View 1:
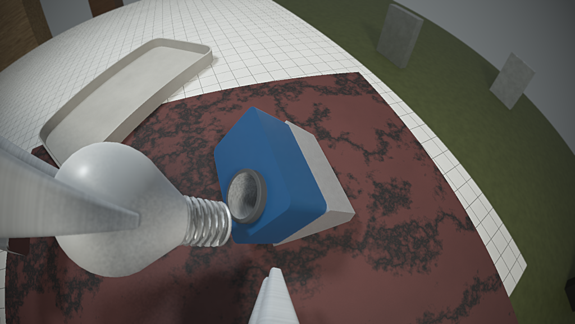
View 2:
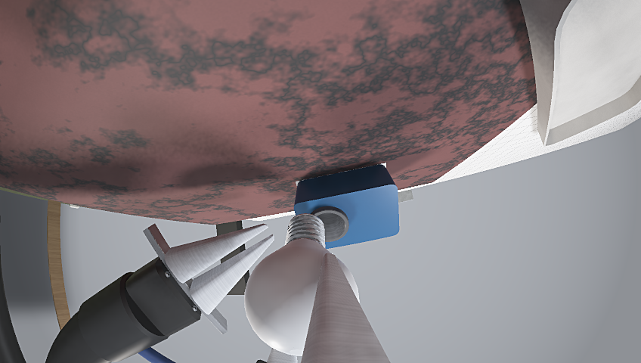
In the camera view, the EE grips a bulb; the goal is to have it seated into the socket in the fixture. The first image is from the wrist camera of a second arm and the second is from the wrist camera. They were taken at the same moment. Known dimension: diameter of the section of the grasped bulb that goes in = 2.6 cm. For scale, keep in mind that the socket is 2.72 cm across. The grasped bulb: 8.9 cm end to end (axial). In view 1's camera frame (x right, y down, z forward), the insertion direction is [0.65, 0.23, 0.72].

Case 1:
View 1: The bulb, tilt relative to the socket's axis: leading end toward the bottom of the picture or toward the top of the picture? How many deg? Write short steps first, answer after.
Leading end at (219, 224)
30 mm back along its center line: (169, 218)
If it were straight, that would be at (169, 218)
The difference has a component of 0.0 px toward the bottom of the picture
At about 2.03 px/mm, that's 0.0 / 2.03 = 0.0 mm
Its tail end leans asin(0.0 / 30) = 0° that way
Final answer: 0°
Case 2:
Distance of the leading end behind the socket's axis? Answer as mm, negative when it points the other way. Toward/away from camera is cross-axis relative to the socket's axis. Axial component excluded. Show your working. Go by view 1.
View 1: leading end at (219, 224), socket at (241, 195)
View 2: leading end at (306, 226), socket at (327, 227)
Let g be the gap along the axis, d the offset away from view 1's camera, and s the offset downward in view 1
s ≈ 17.8 mm
In view 1 it looks 9.6 mm out along the axis: 0.79 g + 0.61 d - 0.05 s = 9.6
In view 2 it looks -0.8 mm out along the axis: 0.65 g - 0.7 d - 0.3 s = -0.8
Solving: g = 10.7 mm, d = 3.4 mm
Final answer: 3.4
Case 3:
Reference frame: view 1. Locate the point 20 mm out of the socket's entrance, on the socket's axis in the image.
(212, 190)
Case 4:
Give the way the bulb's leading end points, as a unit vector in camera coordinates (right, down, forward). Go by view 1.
[0.65, 0.23, 0.72]
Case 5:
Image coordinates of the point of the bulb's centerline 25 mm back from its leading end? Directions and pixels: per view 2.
(304, 252)
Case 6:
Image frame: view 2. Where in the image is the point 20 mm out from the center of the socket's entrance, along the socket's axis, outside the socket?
(328, 245)
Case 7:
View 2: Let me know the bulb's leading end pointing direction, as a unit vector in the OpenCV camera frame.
[-0.01, -0.48, 0.88]
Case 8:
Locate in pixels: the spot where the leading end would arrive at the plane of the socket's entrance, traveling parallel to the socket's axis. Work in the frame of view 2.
(306, 217)
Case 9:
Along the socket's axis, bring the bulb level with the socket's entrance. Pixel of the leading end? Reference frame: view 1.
(234, 225)
